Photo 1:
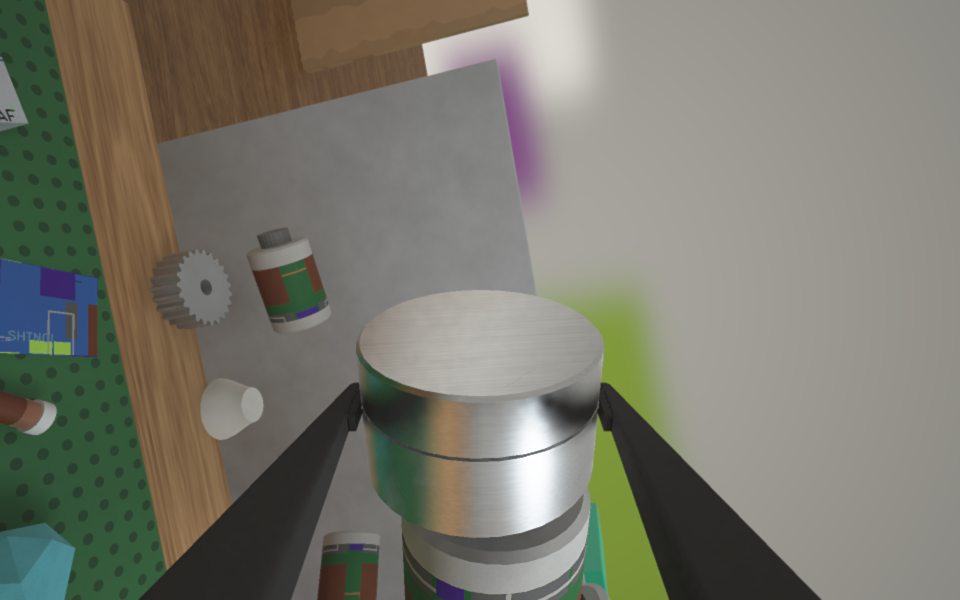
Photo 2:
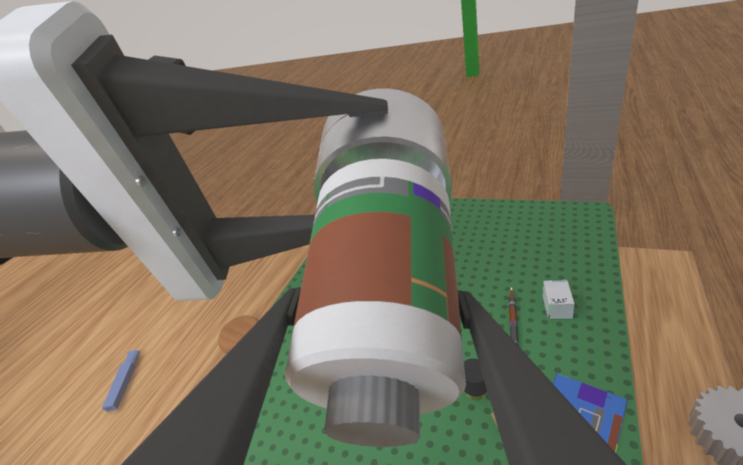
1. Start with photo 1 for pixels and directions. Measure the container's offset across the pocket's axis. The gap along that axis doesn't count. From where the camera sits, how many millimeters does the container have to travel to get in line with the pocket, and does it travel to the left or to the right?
4.3 mm, to the left
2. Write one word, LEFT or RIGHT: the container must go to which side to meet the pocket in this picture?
LEFT
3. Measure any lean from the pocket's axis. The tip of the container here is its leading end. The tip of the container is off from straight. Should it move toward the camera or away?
toward
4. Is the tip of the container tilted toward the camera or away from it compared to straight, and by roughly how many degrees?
Away from the camera, 2°
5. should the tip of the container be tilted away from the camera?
no
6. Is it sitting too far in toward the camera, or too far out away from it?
Too far out away from it
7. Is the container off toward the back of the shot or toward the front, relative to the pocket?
Toward the back
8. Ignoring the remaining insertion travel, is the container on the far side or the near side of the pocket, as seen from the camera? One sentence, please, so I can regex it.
It is on the far side.
